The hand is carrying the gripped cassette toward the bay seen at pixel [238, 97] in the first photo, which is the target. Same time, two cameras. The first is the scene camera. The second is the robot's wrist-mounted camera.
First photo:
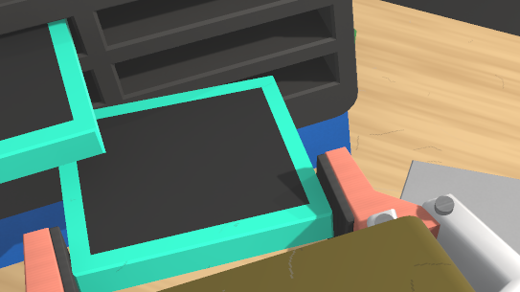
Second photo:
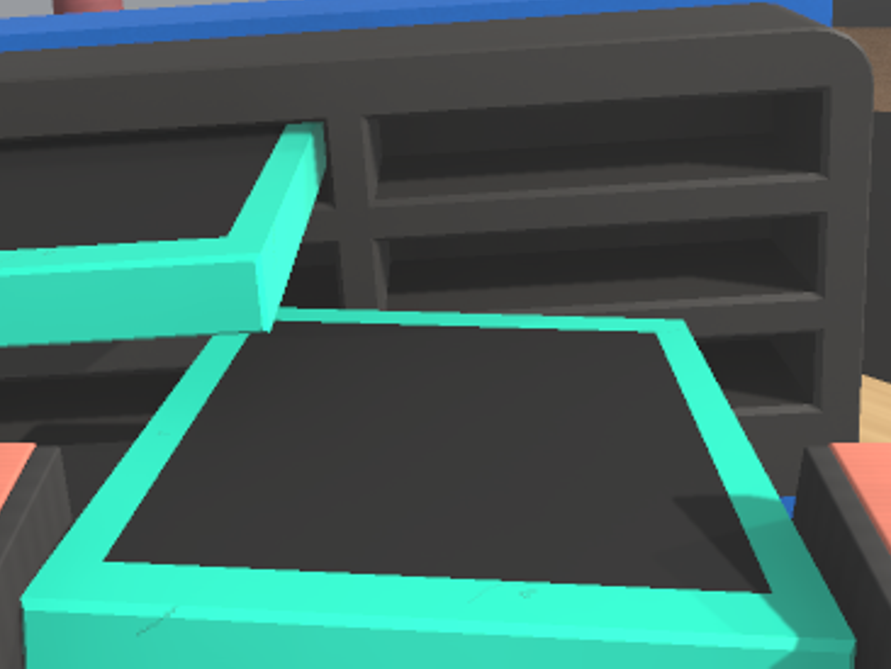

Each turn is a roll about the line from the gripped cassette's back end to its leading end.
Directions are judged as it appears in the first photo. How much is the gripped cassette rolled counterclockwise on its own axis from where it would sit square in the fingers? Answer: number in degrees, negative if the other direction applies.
0
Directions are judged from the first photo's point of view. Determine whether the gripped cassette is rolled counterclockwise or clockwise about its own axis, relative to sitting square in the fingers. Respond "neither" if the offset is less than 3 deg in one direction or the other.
neither
